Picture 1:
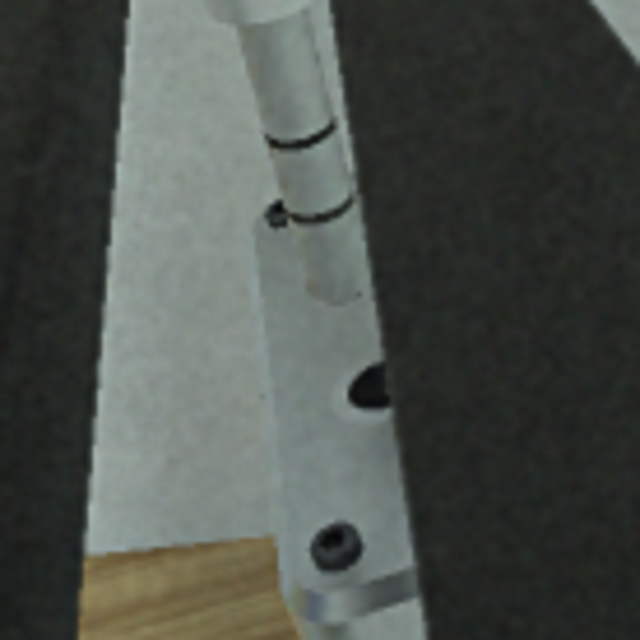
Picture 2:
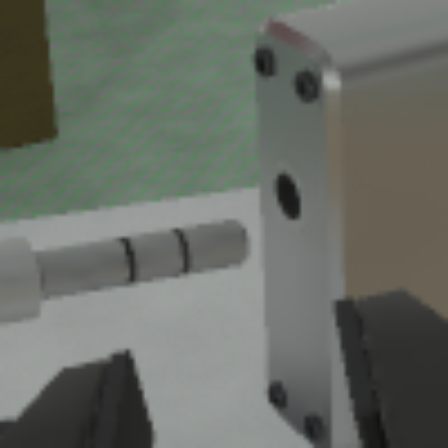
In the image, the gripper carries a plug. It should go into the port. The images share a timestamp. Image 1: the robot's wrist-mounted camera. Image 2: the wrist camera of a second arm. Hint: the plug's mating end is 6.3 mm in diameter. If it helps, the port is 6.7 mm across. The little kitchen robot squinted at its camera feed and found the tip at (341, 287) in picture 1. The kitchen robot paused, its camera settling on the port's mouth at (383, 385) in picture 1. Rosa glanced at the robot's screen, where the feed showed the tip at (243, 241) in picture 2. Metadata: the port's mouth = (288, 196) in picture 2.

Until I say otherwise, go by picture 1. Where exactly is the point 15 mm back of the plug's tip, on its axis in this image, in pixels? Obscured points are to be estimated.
(304, 144)

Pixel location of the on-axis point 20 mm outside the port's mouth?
(308, 192)

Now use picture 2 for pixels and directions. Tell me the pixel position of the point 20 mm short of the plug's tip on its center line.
(102, 265)

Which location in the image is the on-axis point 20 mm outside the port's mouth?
(157, 233)

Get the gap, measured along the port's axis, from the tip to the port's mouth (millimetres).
7.7

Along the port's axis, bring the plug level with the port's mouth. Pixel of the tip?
(292, 227)

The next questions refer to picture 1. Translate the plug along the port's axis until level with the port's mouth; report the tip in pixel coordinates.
(369, 359)

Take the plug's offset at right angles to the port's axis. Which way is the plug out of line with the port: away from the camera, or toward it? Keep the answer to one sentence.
It is out of line away from the camera.

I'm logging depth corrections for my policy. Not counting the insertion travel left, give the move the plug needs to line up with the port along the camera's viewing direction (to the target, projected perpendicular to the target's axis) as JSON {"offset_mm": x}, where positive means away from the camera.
{"offset_mm": -4.4}

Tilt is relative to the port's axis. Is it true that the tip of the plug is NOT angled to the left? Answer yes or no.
no

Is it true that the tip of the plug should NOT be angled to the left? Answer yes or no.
yes

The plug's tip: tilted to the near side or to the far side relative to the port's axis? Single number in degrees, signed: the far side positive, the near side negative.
4

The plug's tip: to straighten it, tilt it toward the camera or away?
Toward, by 4°.

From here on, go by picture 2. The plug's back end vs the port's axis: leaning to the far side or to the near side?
Far side

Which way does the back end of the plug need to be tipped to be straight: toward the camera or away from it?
The back end needs to be tipped toward the camera.

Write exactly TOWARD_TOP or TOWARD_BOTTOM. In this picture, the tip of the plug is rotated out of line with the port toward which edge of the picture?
TOWARD_BOTTOM
